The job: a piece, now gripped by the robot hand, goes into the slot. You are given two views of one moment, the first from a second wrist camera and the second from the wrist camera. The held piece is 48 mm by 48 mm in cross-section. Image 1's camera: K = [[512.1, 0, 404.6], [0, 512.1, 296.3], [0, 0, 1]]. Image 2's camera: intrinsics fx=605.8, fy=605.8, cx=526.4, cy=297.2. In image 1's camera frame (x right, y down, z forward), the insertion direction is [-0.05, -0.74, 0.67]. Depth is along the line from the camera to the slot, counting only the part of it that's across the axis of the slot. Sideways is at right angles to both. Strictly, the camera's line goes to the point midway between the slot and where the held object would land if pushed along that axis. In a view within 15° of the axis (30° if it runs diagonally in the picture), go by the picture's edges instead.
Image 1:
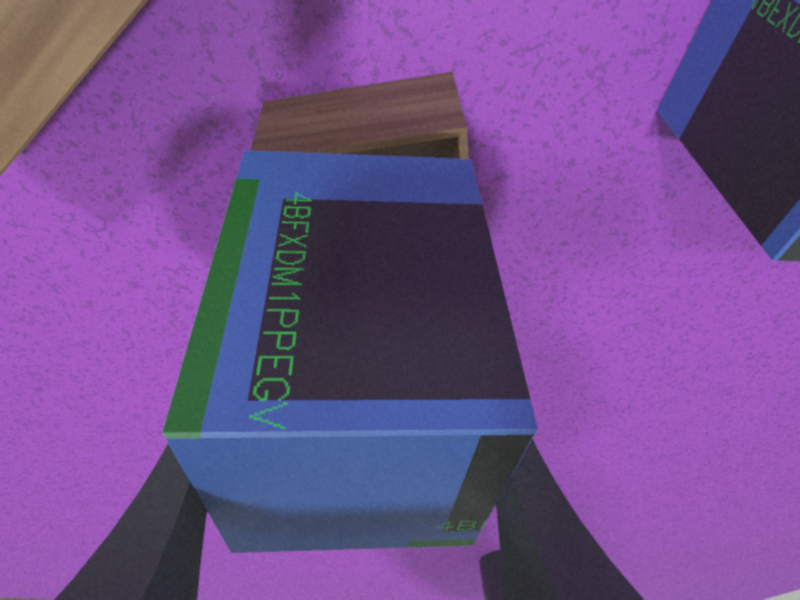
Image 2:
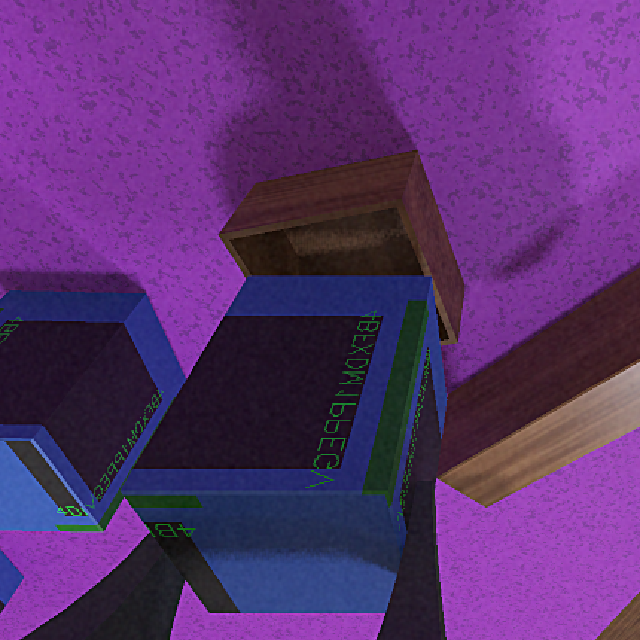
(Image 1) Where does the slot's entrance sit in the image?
[375, 228]

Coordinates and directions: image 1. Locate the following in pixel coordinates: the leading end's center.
[358, 238]

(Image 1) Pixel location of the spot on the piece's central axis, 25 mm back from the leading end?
[357, 316]

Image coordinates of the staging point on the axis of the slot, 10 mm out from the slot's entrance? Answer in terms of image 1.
[375, 253]

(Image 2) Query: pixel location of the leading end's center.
[356, 341]

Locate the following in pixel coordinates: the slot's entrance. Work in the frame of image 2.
[346, 292]

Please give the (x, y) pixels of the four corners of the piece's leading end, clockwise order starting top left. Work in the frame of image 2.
[251, 276], [430, 276], [445, 397], [294, 397]

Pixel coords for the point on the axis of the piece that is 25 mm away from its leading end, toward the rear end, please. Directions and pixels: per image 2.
[334, 409]

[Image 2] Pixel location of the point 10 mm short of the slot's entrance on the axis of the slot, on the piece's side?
[338, 314]

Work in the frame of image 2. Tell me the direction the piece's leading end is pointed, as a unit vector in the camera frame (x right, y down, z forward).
[0.00, -0.63, 0.78]

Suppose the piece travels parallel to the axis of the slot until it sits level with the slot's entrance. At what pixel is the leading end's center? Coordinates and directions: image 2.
[365, 312]

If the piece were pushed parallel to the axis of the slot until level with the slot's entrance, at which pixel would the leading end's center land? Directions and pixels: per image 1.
[359, 205]

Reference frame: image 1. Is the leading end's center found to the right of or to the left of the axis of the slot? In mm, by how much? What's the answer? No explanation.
4.3 mm left

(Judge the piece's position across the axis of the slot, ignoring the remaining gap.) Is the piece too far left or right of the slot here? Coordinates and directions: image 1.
left

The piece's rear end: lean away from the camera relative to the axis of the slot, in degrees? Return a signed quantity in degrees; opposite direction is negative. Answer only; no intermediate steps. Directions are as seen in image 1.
0

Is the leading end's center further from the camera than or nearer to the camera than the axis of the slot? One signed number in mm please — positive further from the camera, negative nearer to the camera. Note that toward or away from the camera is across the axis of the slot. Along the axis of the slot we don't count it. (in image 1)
-7.7

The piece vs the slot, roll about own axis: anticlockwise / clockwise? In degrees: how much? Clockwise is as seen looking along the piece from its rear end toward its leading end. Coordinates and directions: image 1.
12° clockwise

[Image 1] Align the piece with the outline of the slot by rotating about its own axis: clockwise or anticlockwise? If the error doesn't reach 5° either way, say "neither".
anticlockwise

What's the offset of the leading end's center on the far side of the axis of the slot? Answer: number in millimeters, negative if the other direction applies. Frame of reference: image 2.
5.2

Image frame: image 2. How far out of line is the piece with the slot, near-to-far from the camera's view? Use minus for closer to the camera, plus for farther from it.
+5.2 mm
